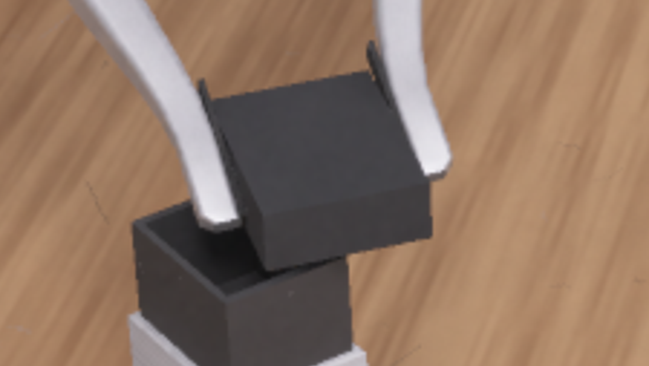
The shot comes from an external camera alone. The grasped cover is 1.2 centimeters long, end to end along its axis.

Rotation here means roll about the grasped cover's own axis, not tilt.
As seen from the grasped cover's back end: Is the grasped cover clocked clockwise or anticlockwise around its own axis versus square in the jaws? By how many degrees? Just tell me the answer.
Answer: 0 degrees
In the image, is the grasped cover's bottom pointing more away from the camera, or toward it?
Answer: Away
